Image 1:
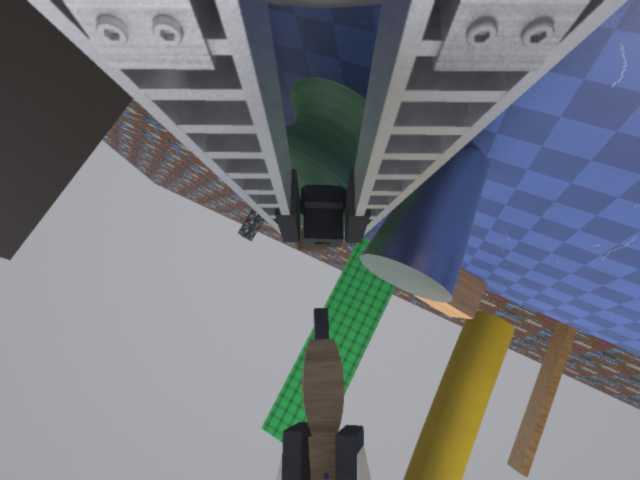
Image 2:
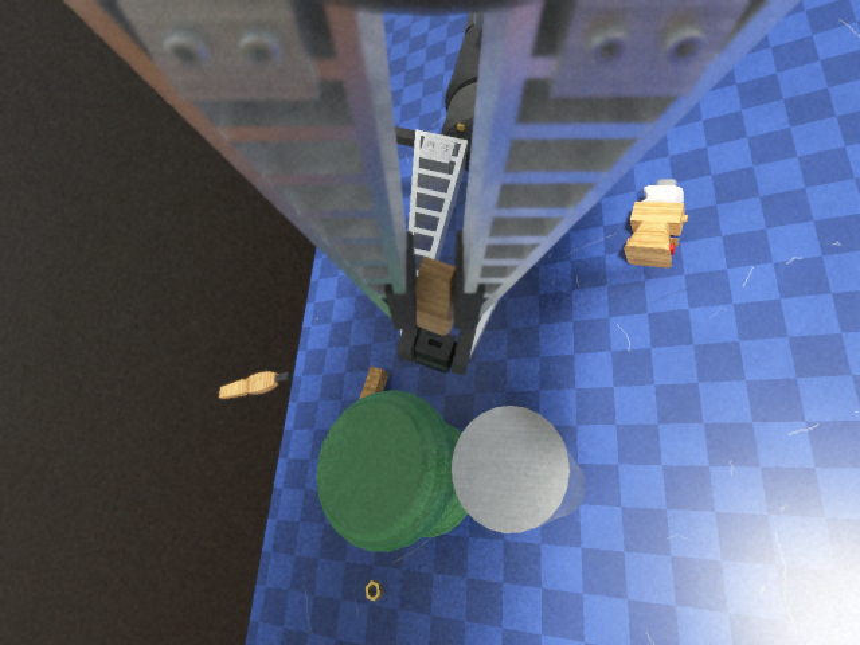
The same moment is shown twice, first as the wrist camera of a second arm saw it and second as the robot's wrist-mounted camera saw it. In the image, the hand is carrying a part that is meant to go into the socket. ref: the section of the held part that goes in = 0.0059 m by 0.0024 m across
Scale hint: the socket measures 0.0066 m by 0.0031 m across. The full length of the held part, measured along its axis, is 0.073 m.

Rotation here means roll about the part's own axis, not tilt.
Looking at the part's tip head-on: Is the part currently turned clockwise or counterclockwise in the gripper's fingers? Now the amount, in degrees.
Counterclockwise, 22°
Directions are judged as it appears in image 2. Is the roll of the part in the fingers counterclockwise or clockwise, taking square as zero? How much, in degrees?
Clockwise, 22°
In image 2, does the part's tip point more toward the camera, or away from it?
Away
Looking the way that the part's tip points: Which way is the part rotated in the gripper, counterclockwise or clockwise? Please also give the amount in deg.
Clockwise, 22°
